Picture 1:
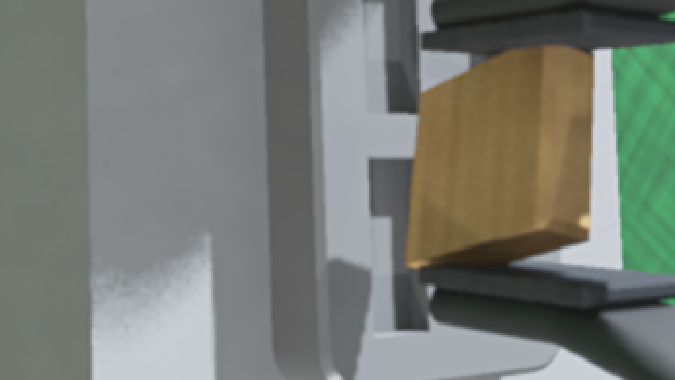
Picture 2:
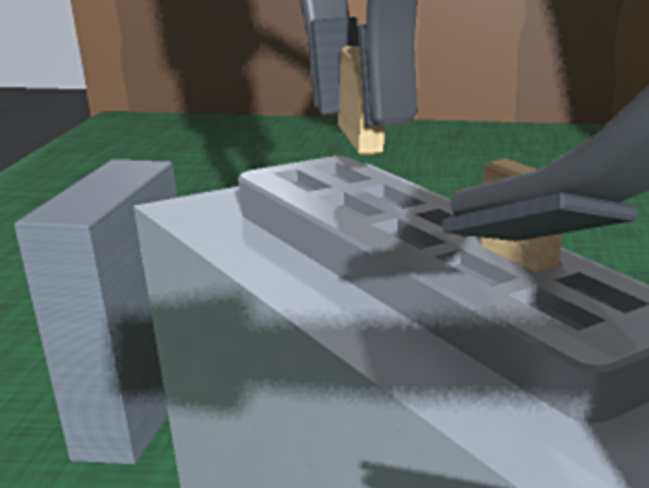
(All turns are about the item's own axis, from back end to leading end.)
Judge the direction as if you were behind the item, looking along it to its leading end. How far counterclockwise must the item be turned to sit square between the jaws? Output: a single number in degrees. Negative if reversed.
14
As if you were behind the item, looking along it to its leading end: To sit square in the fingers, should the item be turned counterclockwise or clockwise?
counterclockwise
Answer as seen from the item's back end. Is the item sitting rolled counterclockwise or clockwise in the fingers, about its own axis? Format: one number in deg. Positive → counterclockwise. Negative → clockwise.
-14
